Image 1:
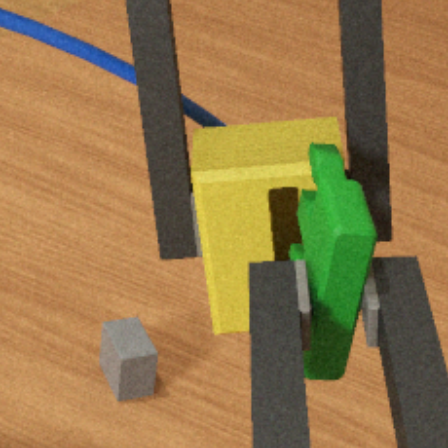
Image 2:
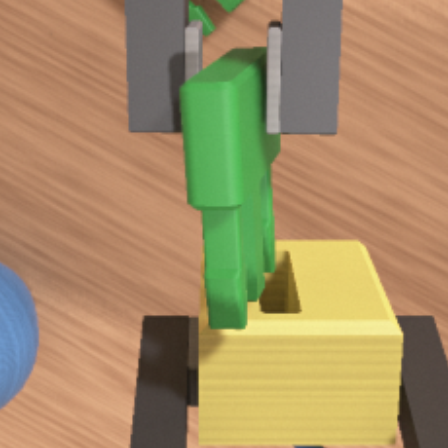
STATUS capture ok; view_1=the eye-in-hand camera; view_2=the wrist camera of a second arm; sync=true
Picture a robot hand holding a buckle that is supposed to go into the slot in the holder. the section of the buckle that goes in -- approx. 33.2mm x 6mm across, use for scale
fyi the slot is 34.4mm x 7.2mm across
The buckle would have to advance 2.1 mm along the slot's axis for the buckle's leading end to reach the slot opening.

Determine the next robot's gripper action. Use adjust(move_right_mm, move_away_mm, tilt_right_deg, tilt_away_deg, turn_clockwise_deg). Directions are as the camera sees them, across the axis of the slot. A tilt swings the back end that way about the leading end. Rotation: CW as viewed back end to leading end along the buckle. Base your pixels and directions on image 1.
adjust(-6.6, 13.9, -4, 0, -13)
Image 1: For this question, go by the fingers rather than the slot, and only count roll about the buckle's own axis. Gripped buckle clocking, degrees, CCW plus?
-10°
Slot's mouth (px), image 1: (288, 249)
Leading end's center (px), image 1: (312, 201)
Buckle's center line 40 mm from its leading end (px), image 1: (338, 308)
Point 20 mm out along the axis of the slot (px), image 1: (292, 301)
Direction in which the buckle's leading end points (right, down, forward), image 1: [-0.09, -0.54, 0.83]
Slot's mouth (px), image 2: (275, 279)
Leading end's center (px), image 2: (244, 295)
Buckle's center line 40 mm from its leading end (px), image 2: (232, 66)
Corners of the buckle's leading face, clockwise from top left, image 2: (244, 266), (276, 267), (244, 330), (208, 328)
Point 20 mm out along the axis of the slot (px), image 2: (278, 176)
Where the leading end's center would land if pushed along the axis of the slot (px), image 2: (244, 307)
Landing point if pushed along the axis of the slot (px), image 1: (311, 196)
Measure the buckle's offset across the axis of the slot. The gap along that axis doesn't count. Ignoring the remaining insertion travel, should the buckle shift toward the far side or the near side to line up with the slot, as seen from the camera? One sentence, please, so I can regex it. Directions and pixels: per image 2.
It should shift toward the far side.
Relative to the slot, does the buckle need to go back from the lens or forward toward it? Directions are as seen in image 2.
Back from the lens, 14.3 mm.
